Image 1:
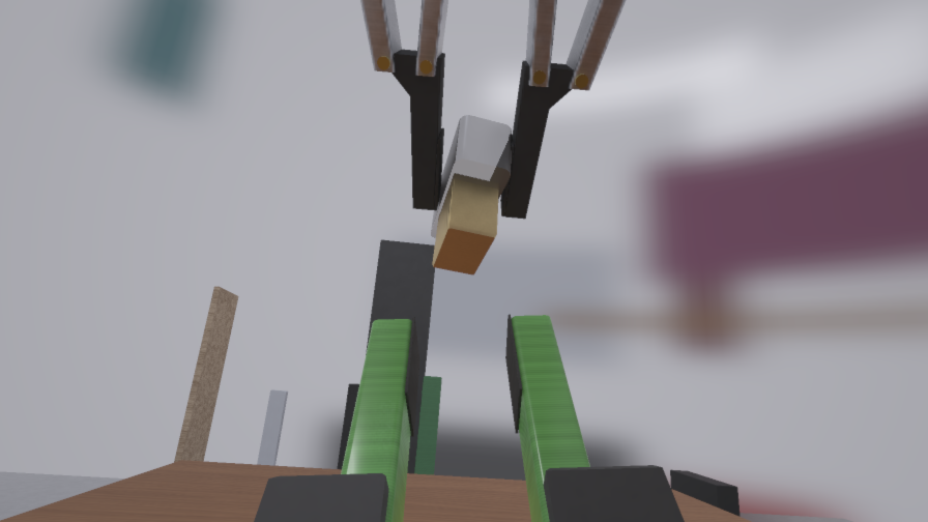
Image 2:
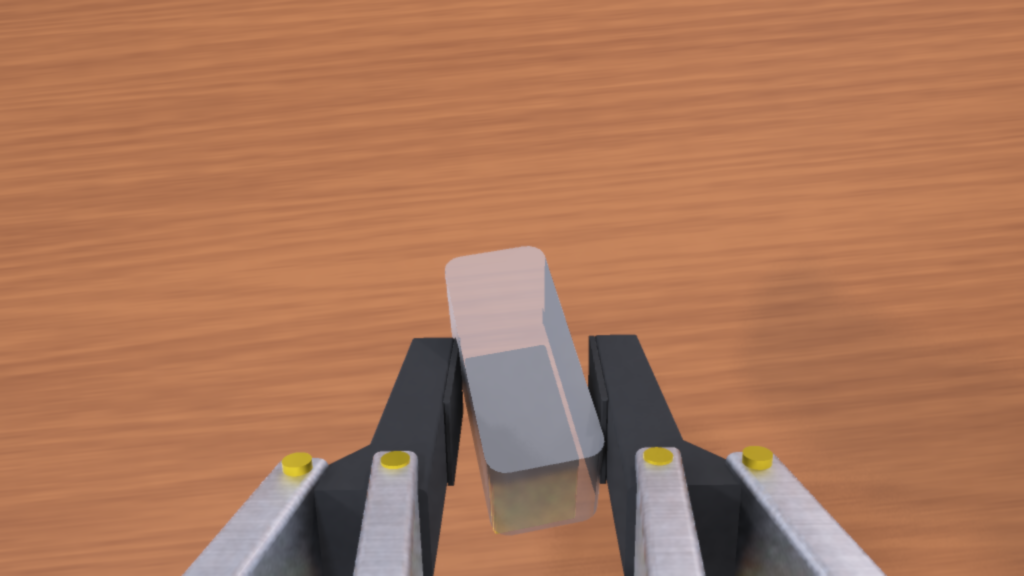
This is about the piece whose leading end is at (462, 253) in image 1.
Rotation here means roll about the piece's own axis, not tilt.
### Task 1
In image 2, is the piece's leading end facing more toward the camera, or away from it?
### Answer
Away
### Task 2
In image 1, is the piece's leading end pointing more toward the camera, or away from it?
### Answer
Toward
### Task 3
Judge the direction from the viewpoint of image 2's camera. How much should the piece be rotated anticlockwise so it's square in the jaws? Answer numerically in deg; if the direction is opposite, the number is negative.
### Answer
-12
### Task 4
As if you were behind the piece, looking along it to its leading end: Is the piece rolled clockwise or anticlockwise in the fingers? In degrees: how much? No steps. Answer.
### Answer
Anticlockwise, 12 degrees
